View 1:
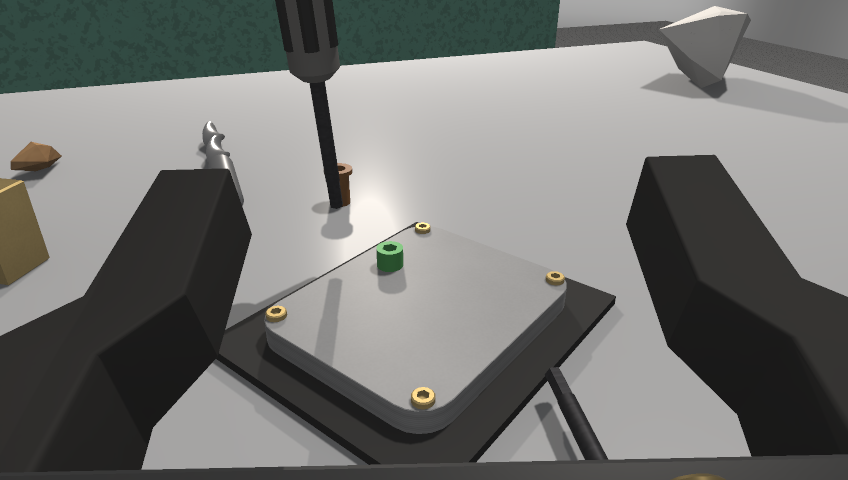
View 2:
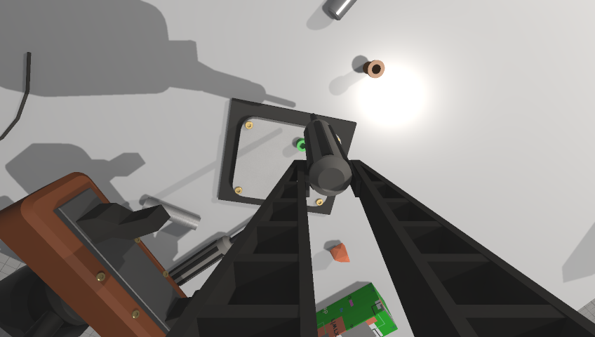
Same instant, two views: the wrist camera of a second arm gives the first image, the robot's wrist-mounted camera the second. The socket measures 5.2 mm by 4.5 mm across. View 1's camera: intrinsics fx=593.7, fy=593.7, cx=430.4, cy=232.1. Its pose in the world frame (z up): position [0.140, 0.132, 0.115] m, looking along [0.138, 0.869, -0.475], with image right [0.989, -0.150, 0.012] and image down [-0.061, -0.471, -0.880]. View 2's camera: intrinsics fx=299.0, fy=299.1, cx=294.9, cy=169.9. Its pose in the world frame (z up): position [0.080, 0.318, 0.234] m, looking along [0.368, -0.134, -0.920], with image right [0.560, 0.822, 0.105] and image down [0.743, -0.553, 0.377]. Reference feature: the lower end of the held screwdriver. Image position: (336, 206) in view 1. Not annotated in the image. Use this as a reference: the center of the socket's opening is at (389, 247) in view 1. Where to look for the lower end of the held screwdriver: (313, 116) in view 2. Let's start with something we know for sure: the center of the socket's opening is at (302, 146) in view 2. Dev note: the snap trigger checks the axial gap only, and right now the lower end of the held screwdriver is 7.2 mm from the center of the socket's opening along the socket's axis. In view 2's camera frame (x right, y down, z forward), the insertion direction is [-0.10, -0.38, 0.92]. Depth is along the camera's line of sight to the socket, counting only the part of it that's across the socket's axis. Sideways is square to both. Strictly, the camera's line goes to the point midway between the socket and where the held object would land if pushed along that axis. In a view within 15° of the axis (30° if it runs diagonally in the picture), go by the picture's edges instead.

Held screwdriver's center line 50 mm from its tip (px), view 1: (314, 63)
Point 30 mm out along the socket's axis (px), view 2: (308, 159)
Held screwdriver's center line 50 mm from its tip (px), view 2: (318, 133)
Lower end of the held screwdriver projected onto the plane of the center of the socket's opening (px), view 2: (311, 114)
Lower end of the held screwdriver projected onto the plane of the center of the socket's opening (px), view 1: (338, 224)

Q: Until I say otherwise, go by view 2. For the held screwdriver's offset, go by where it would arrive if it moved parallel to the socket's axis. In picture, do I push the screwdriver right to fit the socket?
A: No

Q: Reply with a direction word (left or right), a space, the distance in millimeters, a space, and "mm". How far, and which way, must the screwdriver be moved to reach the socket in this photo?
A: left 17 mm

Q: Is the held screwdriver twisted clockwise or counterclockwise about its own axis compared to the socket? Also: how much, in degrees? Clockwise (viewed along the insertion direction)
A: Can't tell exactly from this view: probably between 5 degrees counterclockwise and 38 degrees counterclockwise. A closer look or another angle would help.

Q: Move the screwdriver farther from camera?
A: Yes

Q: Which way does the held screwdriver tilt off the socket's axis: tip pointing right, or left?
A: Right

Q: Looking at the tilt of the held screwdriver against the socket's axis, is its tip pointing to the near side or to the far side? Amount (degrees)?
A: Far side, 4 degrees
